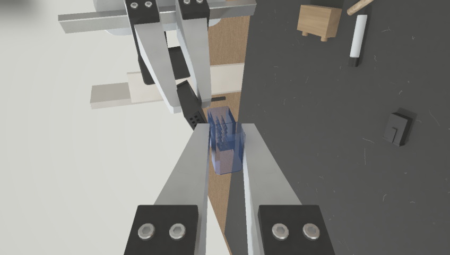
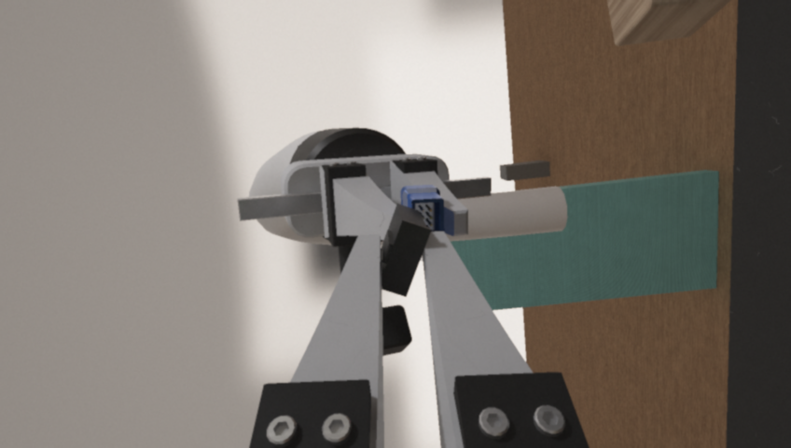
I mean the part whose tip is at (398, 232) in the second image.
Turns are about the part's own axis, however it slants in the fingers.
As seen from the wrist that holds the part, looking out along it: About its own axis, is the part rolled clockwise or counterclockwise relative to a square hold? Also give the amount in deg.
22 deg clockwise
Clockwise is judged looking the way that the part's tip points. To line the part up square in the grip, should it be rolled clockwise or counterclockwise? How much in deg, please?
22 deg counterclockwise
